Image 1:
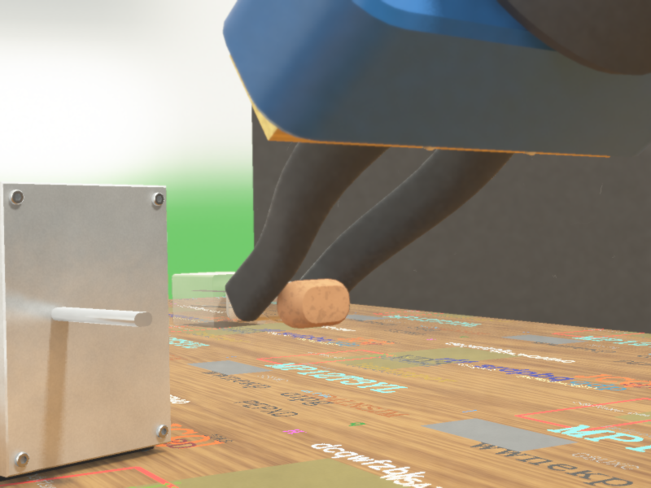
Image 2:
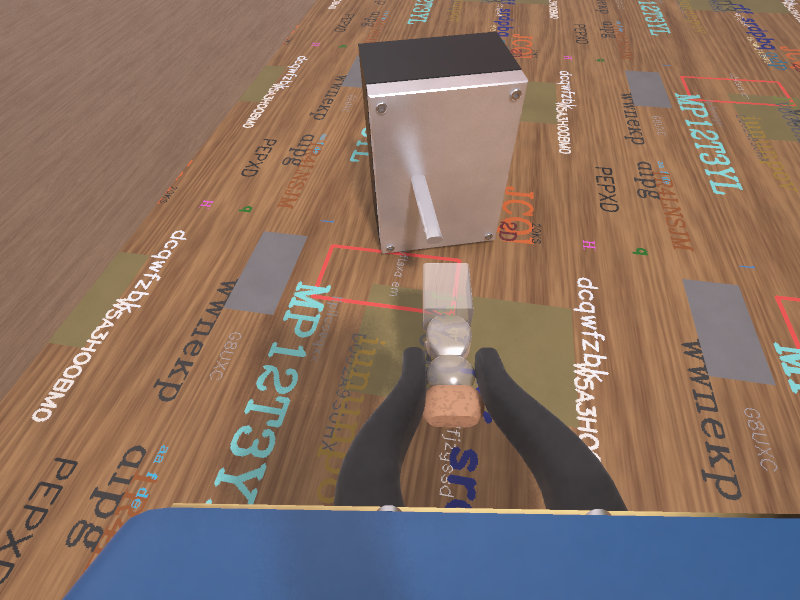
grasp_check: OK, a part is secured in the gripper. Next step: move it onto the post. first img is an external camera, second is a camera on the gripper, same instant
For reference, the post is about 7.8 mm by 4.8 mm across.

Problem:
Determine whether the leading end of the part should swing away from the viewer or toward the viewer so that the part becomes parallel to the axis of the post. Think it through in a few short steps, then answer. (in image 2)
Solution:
Leading end at [444, 275]
50 mm back along its center line: [450, 381]
If it were straight, that would be at [473, 381]
The difference has a component of 3.0 px toward the viewer
At about 1.22 px/mm, that's 3.0 / 1.22 = 2.5 mm
Its rear end leans asin(2.5 / 50) = 3° that way, so its leading end points away from the viewer
Final answer: toward
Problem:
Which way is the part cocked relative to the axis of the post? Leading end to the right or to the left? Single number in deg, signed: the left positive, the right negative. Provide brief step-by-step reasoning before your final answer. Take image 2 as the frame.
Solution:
Leading end at [444, 275]
50 mm back along its center line: [450, 381]
If it were straight, that would be at [473, 381]
The difference has a component of 21.9 px to the left
At about 2.83 px/mm, that's 21.9 / 2.83 = 7.7 mm
Its rear end leans asin(7.7 / 50) = 9° that way, so its leading end points to the right
Final answer: -9
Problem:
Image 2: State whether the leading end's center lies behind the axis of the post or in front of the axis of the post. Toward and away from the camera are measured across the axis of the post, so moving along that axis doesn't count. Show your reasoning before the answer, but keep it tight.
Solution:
Image 2: leading end at [444, 275], post at [434, 240]
Image 1: leading end at [197, 298], post at [143, 319]
Let g be the gap along the axis, d the offset away from image 2's camera, and s the offset to the right in image 2
s ≈ 0.3 mm
In image 2 it looks 15.5 mm out along the axis: 0.72 g + 0.69 d = 15.5
In image 1 it looks -8.0 mm across the axis (down is positive): 0.94 d - 0.35 s = -8.0
Solving: g = 29.6 mm, d = -8.4 mm
Final answer: in front
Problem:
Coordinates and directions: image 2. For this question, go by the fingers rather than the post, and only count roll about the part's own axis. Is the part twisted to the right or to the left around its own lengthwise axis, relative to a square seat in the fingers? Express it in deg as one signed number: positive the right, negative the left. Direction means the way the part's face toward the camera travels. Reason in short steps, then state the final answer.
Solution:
Across its leading end, its midline runs from [422, 275] to [467, 275]
Square in the fingers, that would run from [422, 275] to [467, 275]
So it's rolled about 0°
Final answer: 0
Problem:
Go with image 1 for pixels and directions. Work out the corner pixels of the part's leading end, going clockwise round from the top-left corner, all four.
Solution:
[171, 274], [221, 271], [223, 320], [172, 325]
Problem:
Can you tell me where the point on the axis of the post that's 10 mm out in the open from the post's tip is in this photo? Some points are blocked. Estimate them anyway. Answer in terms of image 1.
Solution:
[162, 320]
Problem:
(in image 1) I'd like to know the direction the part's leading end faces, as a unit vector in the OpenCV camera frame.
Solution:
[-0.63, 0.02, 0.78]
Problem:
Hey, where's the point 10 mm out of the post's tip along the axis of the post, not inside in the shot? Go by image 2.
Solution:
[438, 255]
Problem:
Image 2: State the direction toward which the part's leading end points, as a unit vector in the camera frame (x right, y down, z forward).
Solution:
[0.02, -0.79, 0.62]
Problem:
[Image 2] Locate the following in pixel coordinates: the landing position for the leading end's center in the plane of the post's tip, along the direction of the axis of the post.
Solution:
[432, 228]
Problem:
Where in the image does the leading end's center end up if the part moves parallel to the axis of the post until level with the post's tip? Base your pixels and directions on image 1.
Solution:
[139, 295]
